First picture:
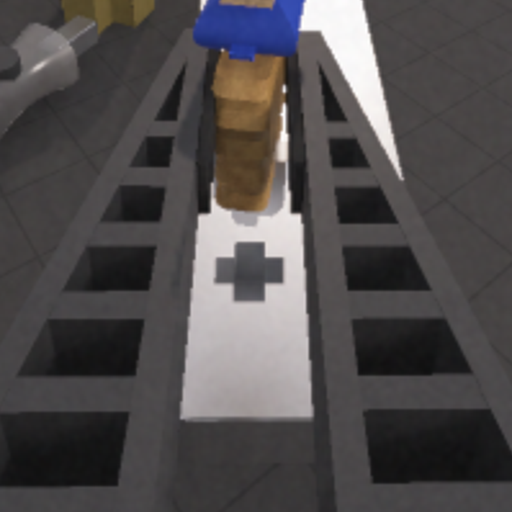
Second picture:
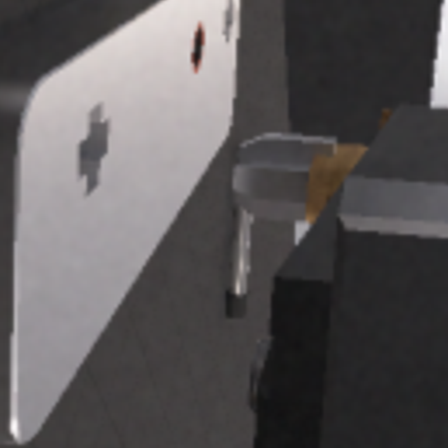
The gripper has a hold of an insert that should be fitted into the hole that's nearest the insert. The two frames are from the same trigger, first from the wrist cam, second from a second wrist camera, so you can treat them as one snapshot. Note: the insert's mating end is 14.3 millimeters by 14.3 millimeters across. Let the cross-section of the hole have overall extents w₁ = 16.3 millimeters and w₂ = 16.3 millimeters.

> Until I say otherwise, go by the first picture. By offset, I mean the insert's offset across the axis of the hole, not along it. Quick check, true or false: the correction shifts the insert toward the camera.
False
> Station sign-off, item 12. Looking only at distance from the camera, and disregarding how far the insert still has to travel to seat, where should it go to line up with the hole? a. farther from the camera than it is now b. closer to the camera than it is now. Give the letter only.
a
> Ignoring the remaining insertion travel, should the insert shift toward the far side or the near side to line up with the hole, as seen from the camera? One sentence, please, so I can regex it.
It should shift toward the far side.
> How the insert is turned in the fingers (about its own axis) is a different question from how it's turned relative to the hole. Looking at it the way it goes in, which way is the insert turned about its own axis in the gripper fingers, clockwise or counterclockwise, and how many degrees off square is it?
9° clockwise
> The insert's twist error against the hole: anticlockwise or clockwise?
The twist error is clockwise.
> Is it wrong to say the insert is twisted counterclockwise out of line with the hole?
Yes
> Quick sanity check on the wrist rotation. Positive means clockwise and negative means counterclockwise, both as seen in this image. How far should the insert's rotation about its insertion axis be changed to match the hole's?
-9°
